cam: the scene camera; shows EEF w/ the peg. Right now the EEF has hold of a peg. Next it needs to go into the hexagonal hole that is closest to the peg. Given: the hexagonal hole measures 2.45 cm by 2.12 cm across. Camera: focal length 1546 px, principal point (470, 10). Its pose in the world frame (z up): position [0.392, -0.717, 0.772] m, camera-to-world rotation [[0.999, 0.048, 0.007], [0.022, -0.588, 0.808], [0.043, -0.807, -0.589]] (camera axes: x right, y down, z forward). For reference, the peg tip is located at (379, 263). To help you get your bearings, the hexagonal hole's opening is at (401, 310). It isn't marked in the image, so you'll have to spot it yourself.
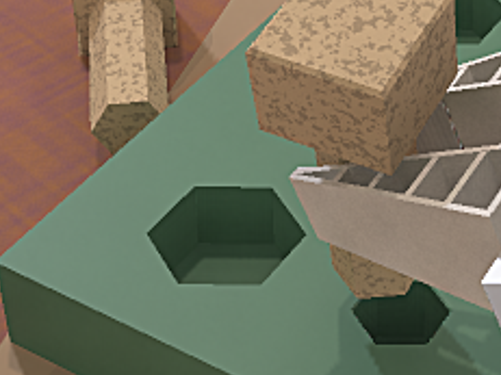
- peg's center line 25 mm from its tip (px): (371, 198)
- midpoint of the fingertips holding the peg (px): (337, 167)
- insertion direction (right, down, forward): [-0.04, 0.81, 0.59]
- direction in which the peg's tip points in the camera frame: [0.03, 0.72, 0.70]
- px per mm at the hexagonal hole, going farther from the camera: 3.0
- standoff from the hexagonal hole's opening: 12.4 mm
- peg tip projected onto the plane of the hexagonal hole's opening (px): (379, 298)
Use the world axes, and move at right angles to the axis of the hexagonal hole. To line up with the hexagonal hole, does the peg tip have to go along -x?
no
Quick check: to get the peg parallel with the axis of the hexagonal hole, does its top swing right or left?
right
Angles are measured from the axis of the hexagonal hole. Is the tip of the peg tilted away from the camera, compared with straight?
Yes
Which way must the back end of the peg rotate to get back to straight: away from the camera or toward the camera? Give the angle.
Away from the camera, 8°
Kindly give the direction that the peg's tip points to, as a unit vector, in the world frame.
[0.07, 0.14, -0.99]
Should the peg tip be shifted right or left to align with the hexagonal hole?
right
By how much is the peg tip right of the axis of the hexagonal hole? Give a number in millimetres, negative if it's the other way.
-5.6
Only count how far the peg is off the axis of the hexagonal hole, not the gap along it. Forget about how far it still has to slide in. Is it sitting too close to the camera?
No
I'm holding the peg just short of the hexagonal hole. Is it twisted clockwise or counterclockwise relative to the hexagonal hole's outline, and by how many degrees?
Counterclockwise, 3 degrees.
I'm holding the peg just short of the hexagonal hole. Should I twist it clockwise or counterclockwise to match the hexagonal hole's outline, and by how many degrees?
Clockwise, 3 degrees.
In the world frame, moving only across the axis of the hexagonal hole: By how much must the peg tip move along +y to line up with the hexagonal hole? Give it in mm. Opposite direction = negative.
-3.8
